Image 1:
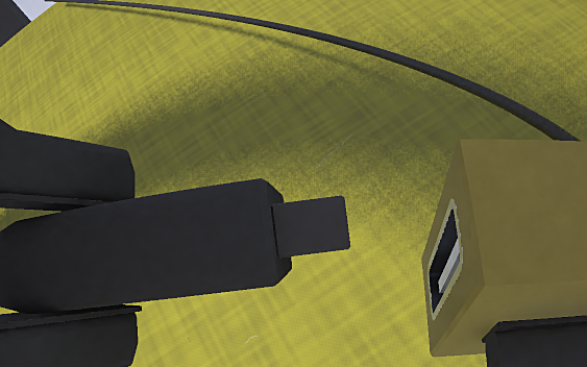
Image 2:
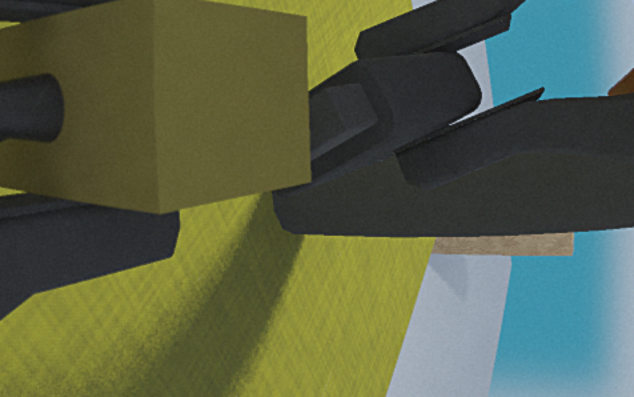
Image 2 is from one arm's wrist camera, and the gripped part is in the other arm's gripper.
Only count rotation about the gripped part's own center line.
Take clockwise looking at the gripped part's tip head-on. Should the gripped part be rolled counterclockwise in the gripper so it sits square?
No

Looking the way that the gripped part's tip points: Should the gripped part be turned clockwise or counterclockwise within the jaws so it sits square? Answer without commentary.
Counterclockwise

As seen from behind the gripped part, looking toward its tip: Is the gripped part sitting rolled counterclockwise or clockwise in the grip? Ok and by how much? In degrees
Clockwise, 2°
